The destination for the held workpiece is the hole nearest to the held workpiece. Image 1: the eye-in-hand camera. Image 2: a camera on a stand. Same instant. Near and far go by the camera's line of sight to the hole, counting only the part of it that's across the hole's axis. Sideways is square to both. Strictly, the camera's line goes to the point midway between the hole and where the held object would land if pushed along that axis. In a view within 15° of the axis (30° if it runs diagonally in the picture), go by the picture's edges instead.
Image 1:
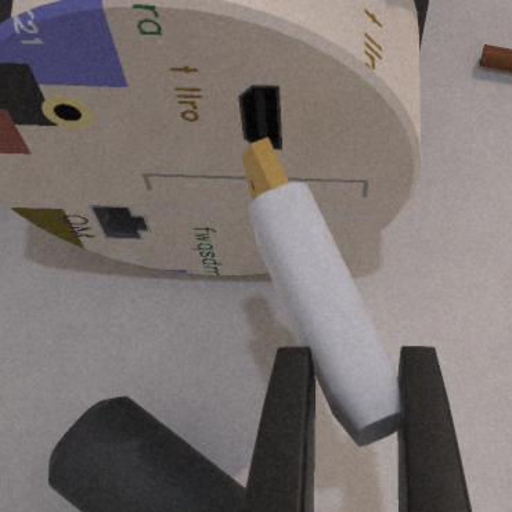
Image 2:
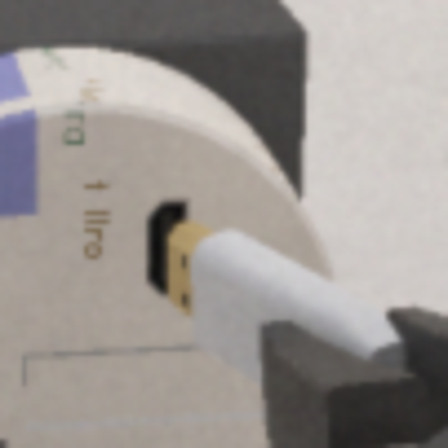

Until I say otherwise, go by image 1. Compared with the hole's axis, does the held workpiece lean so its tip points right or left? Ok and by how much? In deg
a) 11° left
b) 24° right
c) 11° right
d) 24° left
d
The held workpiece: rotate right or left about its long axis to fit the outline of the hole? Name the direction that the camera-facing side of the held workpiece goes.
right
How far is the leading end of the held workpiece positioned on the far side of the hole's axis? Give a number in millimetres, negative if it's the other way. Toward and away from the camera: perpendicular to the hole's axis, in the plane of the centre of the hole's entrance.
-1.2
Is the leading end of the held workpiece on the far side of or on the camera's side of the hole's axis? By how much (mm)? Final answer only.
camera's side, 1.2 mm
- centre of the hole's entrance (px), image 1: (261, 118)
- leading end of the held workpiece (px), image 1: (258, 168)
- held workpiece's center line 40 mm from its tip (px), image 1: (365, 397)
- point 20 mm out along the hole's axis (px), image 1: (255, 231)
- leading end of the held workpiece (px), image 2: (180, 267)
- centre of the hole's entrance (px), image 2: (167, 248)
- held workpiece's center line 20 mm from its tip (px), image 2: (265, 317)
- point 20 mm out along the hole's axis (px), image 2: (193, 303)
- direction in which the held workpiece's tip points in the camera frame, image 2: [-0.50, -0.26, 0.83]
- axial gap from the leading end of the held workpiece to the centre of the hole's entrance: 9.8 mm
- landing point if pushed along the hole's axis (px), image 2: (167, 240)
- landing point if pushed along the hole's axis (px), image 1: (261, 113)
